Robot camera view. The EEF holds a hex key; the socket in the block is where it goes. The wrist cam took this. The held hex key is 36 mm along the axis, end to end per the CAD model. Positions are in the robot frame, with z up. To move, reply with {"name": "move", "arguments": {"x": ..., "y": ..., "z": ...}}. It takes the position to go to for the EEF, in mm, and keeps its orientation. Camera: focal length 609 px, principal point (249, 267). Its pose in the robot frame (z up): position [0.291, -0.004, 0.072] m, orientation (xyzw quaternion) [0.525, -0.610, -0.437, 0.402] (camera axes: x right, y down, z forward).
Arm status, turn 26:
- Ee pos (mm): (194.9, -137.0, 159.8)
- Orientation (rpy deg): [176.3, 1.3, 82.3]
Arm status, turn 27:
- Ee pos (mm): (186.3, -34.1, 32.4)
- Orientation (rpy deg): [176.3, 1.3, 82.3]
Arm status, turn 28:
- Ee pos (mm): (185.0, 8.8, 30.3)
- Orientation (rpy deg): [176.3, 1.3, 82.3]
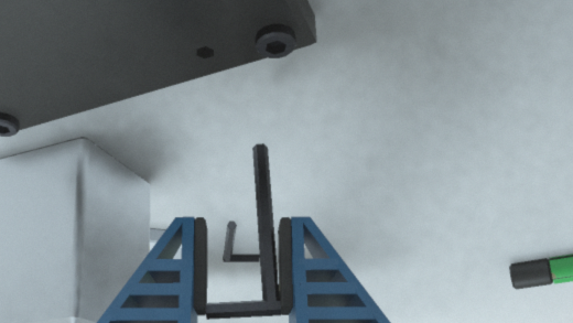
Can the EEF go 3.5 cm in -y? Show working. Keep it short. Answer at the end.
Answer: Now at (185.0, 8.8, 30.3)
Move by (0.0, -35.0, 0.0)
x: 185.0 + 0.0 = 185.0
y: 8.8 - 35.0 = -26.2
z: 30.3 + 0.0 = 30.3
=> {"name": "move", "arguments": {"x": 185.0, "y": -26.2, "z": 30.3}}
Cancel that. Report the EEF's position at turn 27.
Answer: (186.3, -34.1, 32.4)
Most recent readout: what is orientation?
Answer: [176.3, 1.3, 82.3]
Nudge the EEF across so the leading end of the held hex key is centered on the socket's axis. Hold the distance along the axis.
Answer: {"name": "move", "arguments": {"x": 209.1, "y": 15.4, "z": 30.3}}
